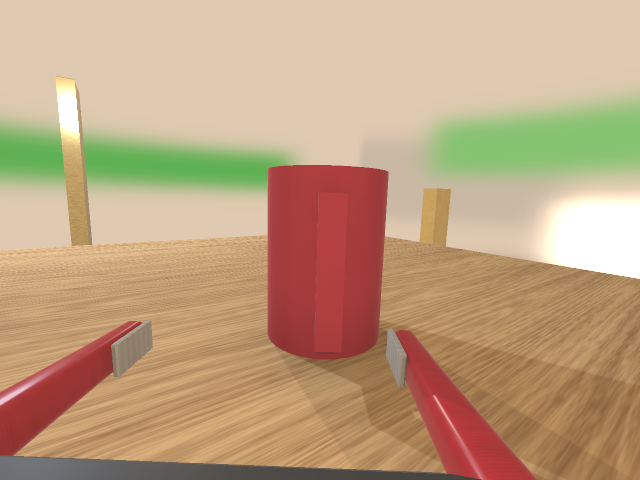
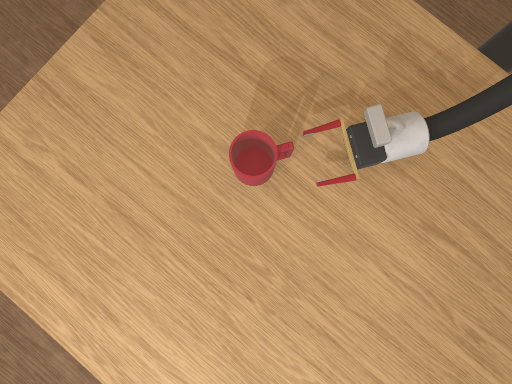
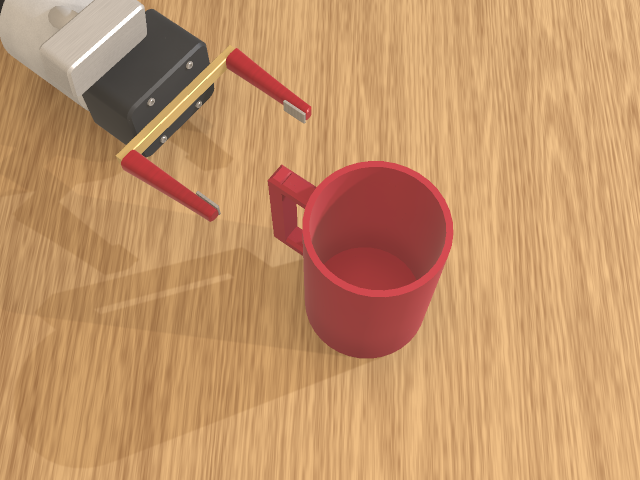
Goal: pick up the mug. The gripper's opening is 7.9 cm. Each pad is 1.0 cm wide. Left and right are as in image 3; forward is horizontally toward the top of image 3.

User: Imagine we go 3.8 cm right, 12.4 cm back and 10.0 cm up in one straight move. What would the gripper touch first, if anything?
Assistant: The mug
